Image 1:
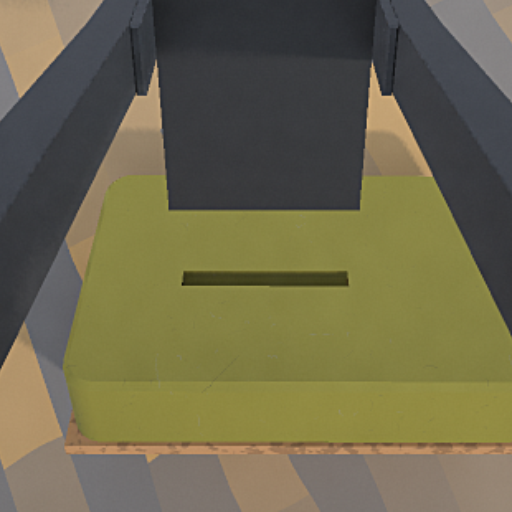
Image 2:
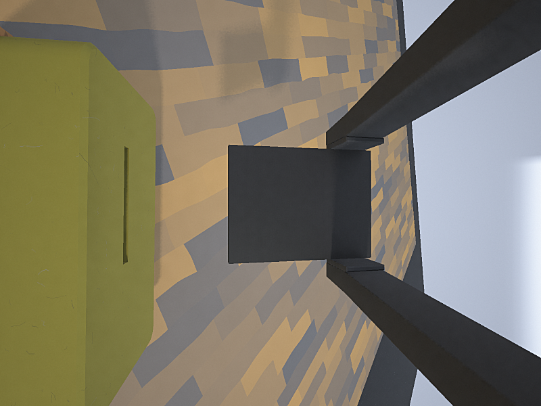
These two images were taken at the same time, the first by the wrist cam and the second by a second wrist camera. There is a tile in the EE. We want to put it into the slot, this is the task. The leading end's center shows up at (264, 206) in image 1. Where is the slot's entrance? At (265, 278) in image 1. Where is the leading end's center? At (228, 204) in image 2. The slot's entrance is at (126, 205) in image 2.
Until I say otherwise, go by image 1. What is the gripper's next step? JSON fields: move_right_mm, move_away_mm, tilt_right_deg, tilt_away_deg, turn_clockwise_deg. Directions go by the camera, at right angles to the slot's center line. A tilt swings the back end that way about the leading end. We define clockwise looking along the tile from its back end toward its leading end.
{"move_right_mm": 0.7, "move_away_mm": 11.1, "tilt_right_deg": 1, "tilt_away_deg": -6, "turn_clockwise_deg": 0}
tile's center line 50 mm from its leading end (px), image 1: (264, 20)
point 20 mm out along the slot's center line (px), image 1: (266, 230)
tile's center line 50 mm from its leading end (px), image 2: (348, 204)
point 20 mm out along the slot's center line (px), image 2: (177, 205)
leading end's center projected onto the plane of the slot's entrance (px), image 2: (114, 202)
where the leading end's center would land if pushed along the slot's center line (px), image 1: (262, 313)
